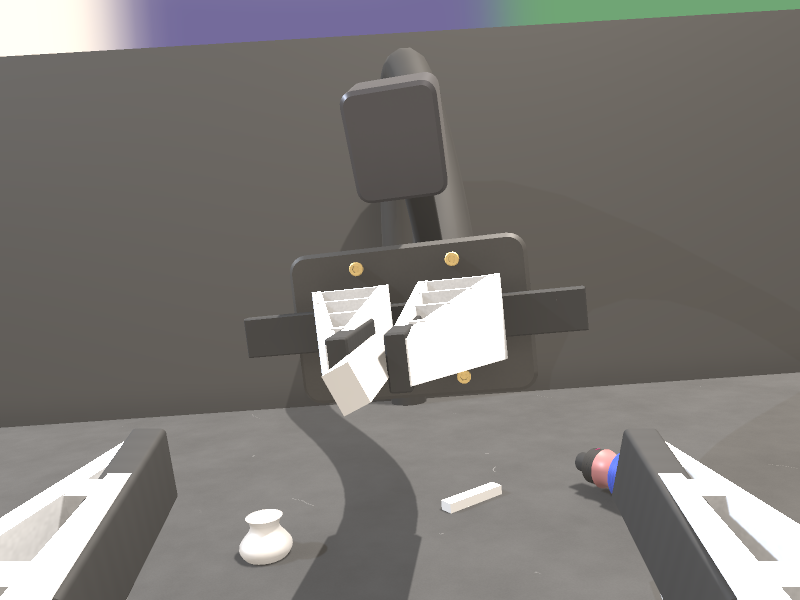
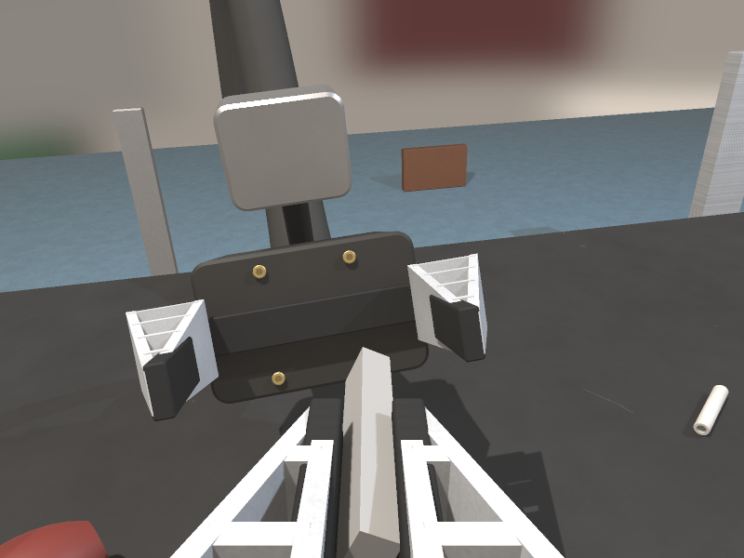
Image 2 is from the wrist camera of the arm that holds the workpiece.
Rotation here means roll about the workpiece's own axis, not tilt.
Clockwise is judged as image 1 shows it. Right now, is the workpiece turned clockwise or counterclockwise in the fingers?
Counterclockwise

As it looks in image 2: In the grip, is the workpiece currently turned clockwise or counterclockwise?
Clockwise

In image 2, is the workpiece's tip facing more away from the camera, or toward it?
Away

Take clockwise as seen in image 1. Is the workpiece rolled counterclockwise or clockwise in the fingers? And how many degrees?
24° counterclockwise
